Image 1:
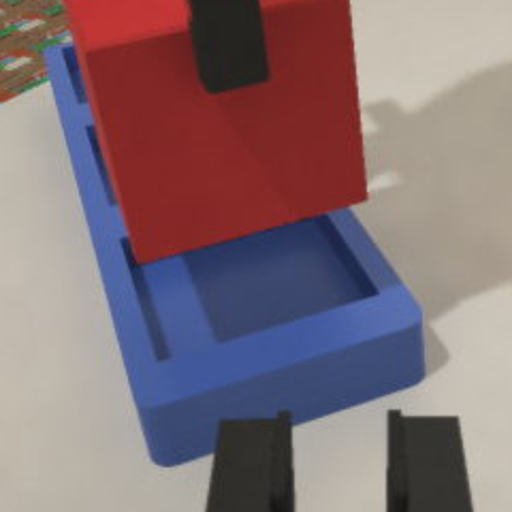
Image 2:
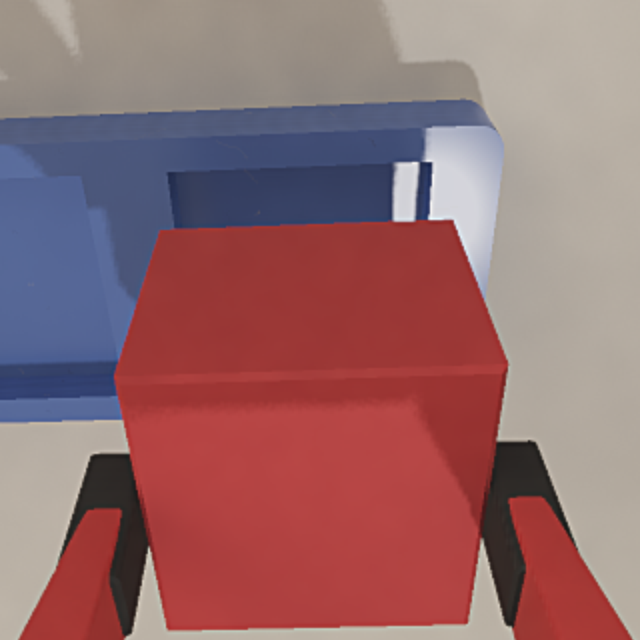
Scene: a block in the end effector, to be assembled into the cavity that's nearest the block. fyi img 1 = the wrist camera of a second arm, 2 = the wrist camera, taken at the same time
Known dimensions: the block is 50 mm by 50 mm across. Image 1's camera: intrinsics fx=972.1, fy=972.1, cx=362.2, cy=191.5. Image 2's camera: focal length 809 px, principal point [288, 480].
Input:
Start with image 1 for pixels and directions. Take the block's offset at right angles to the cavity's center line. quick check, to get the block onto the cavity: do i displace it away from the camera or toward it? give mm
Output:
away from the camera, 0.8 mm
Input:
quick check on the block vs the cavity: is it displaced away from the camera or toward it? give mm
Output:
toward the camera, 0.8 mm
